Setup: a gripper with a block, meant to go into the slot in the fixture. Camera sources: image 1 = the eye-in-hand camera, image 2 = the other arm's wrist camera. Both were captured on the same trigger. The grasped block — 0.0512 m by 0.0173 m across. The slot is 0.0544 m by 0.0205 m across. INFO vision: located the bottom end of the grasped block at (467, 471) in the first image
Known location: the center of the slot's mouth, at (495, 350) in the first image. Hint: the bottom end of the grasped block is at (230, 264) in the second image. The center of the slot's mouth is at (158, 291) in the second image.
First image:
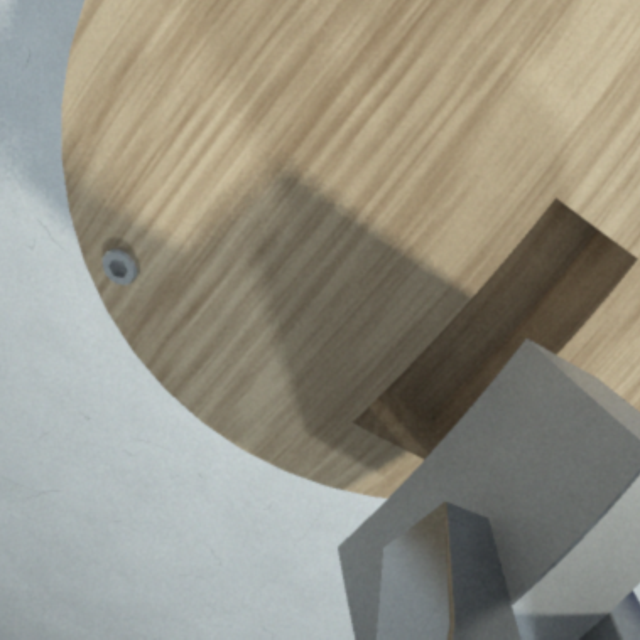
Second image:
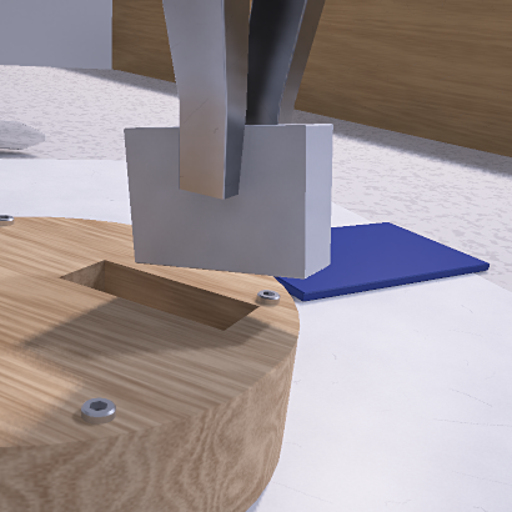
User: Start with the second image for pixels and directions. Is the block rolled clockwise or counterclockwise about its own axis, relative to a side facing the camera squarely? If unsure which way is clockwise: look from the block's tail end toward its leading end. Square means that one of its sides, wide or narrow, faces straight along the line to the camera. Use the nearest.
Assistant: clockwise

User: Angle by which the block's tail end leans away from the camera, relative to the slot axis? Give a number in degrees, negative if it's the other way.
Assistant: 8

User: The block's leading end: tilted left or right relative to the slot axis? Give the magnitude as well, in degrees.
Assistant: 7° right

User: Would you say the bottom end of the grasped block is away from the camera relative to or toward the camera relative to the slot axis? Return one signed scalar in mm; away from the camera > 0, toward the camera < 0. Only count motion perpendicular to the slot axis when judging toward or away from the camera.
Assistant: -3.2

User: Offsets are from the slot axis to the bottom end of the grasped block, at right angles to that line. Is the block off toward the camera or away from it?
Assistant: toward
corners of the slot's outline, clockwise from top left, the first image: (555, 197), (638, 258), (441, 467), (352, 422)
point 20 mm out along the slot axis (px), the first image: (524, 418)
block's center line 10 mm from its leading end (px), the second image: (229, 227)
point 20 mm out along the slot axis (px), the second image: (160, 222)
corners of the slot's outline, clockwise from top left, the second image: (58, 277), (104, 259), (260, 306), (223, 330)
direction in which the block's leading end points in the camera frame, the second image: [0.02, 0.94, 0.35]
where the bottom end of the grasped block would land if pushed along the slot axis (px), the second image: (227, 301)
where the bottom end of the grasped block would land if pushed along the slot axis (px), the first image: (458, 433)
